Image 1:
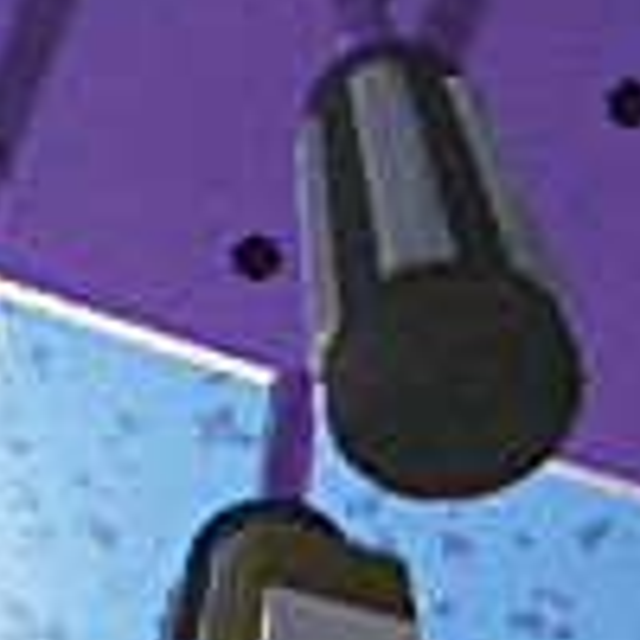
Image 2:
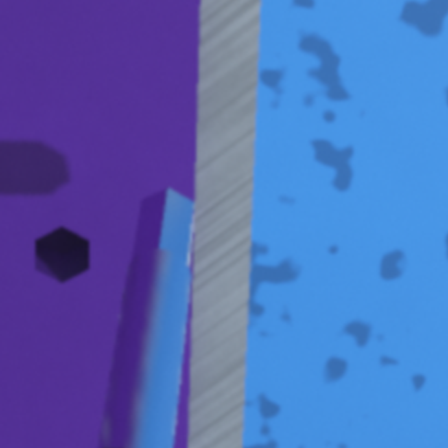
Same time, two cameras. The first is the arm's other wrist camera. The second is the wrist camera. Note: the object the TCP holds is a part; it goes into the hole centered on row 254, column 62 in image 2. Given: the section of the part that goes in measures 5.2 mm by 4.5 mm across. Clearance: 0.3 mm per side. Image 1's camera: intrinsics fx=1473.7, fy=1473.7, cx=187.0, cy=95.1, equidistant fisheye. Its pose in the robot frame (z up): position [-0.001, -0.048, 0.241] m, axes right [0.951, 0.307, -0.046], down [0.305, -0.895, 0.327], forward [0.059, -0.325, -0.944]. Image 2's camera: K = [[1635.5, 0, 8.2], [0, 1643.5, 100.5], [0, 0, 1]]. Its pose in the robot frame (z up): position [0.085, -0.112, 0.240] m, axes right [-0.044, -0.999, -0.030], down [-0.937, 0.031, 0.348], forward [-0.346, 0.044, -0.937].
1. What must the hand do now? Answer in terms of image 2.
Swing the part's back end 7.9° right and 6.1° toward the camera, pivoting on its tip. Shift the part 9.6 mm left and 6.9 mm away from the camera. Then slide it straight in.

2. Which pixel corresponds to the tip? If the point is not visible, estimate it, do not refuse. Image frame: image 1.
(294,387)

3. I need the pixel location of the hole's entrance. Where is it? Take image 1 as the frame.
(256,257)

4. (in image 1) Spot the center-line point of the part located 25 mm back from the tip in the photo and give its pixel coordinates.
(282,491)

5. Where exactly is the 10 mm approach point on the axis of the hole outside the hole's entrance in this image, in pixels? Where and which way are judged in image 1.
(256,302)

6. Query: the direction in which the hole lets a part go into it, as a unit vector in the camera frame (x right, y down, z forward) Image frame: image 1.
[0.05, -0.33, 0.94]

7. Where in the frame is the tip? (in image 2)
(167,212)

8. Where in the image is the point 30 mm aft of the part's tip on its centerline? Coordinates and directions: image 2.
(136,433)

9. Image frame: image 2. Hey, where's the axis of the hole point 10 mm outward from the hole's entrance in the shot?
(62,305)

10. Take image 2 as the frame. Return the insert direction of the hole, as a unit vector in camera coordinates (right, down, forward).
[0.03, -0.35, 0.94]

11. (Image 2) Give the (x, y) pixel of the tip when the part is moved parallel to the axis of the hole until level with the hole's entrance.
(162,178)

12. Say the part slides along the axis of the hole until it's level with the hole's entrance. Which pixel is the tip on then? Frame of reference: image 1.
(293,352)

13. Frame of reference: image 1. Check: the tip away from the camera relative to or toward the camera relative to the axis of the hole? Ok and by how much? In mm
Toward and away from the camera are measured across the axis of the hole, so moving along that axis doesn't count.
Away, 11.2 mm

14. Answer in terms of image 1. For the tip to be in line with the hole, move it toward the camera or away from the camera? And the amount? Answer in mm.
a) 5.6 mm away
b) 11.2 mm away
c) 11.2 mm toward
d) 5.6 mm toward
c
